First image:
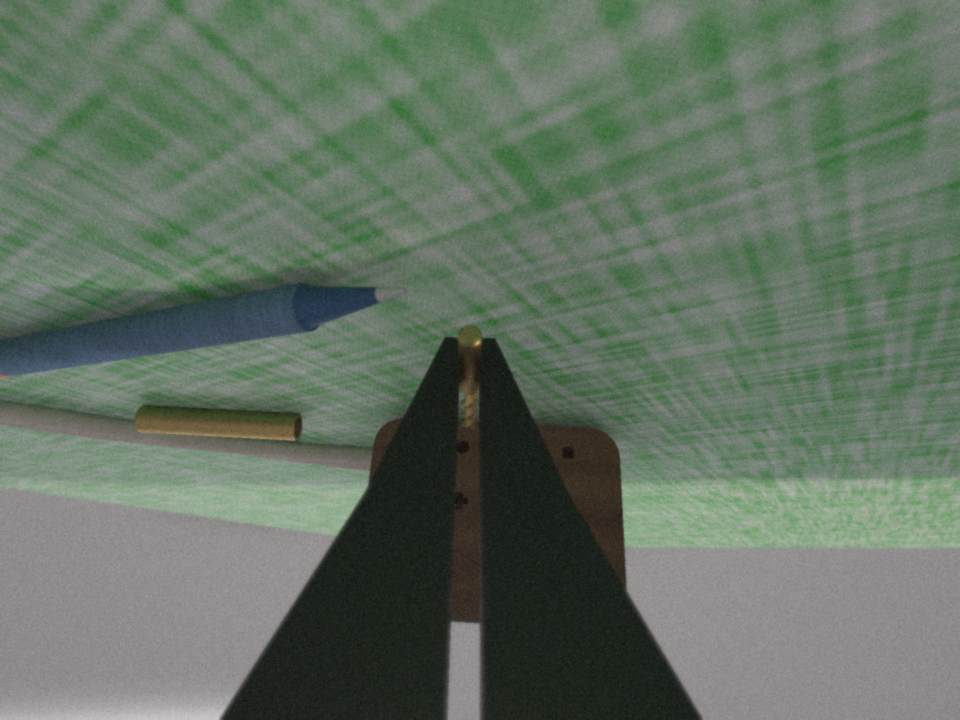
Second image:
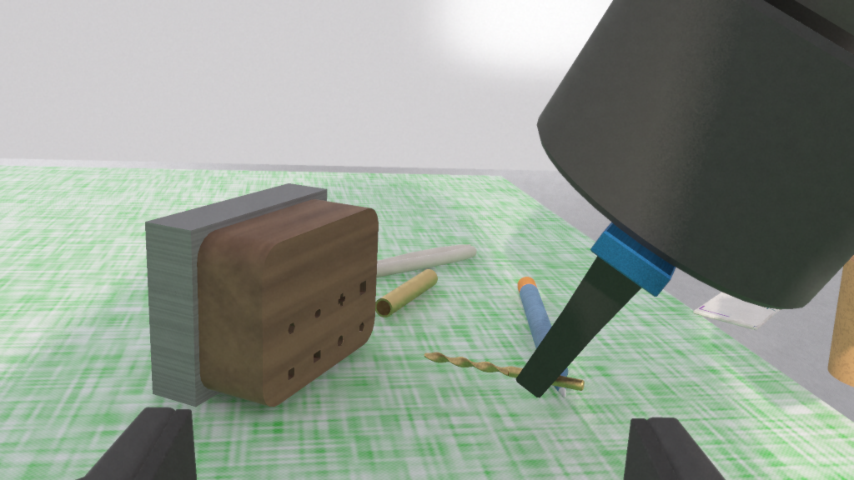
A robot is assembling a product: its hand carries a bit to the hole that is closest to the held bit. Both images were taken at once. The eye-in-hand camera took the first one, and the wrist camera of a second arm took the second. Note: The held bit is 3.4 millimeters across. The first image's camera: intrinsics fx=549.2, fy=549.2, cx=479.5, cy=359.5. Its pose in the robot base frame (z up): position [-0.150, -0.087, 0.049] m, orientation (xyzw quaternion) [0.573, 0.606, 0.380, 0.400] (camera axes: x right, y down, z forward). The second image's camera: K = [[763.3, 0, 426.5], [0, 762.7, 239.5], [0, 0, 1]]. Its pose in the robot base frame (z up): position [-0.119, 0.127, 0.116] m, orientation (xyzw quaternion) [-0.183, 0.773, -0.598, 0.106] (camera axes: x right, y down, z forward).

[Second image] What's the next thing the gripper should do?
Tilt the bit's rear end 2° down in the image, pivoting on its leading end. Move the bit 2.0 mm down in the image and 2.8 mm away from the camera. Then push it straight in.
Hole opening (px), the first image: (462, 447)
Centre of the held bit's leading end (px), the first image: (468, 424)
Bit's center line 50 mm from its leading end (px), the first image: (470, 341)
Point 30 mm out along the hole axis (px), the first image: (462, 416)
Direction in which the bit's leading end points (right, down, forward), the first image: [-0.02, 0.35, 0.94]
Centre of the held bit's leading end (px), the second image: (426, 355)
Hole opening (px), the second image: (340, 341)
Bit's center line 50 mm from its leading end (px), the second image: (575, 384)
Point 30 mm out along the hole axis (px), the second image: (418, 359)
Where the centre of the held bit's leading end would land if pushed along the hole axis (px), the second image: (338, 334)
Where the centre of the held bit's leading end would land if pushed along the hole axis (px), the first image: (467, 457)

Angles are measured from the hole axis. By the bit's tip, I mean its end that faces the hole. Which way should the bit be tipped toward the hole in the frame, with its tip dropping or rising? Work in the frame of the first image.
dropping

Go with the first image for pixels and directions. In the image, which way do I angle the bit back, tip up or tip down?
Tip down
